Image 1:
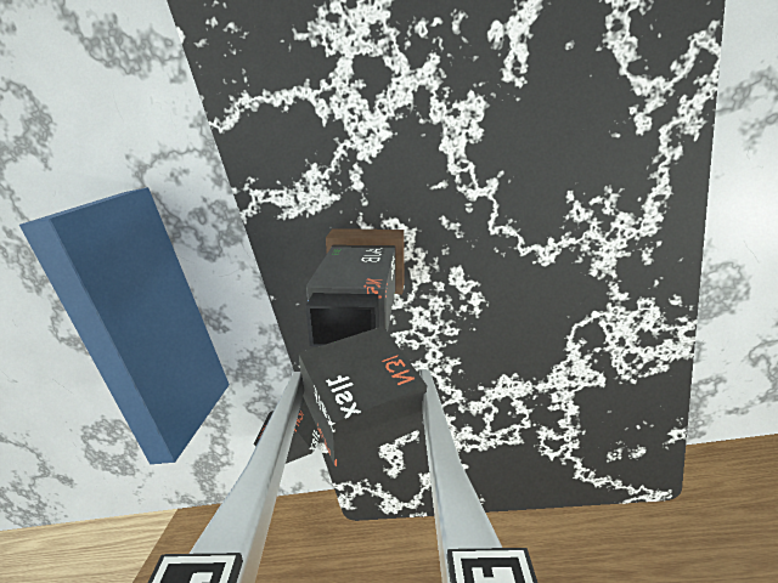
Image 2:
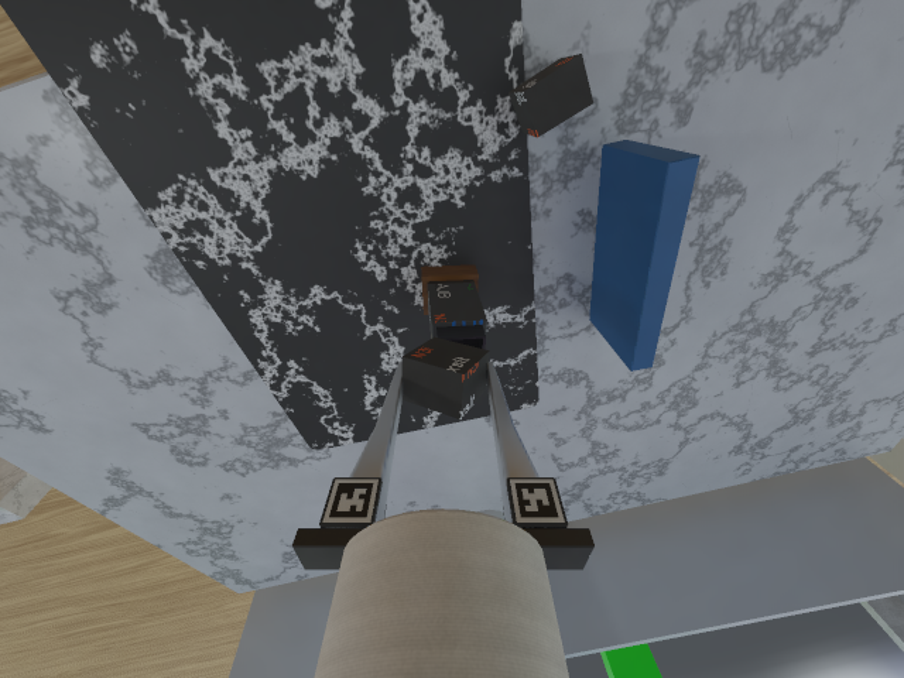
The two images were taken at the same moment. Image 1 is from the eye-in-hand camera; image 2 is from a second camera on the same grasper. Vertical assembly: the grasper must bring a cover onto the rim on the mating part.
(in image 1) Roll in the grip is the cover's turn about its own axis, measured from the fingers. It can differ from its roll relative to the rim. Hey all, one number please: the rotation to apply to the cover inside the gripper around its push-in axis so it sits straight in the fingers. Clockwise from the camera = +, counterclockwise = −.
-3.8°
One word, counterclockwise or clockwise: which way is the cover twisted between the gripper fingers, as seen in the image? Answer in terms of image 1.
clockwise
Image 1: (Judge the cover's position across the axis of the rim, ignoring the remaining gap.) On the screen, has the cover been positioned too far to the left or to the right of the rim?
It has been positioned too far to the right.
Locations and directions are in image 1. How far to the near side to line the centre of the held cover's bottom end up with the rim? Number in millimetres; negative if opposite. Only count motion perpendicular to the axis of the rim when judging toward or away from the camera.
3
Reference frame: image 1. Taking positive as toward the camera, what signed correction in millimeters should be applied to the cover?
+3 mm
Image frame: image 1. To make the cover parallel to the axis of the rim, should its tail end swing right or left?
left
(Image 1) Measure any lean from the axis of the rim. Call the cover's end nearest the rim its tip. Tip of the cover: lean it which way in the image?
Right
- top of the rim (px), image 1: [341, 327]
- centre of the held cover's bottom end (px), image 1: [342, 361]
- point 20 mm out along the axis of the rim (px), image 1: [331, 353]
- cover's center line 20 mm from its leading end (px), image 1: [365, 399]
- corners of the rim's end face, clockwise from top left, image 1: [305, 305], [375, 307], [376, 348], [309, 346]
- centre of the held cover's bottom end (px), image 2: [459, 363]
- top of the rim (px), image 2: [461, 350]
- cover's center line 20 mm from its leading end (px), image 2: [442, 377]
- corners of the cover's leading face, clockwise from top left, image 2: [434, 336], [489, 350], [485, 390], [432, 374]
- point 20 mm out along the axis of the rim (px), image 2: [466, 372]
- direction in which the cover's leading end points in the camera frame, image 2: [0.45, -0.31, 0.84]
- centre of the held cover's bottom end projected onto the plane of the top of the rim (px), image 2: [456, 344]
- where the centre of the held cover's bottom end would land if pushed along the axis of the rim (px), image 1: [350, 337]
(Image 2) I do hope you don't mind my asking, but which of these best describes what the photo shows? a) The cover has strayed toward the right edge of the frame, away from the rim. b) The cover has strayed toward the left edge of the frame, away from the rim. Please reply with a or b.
b
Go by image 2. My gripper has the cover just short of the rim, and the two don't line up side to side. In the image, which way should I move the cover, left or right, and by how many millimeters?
Right, 3 mm
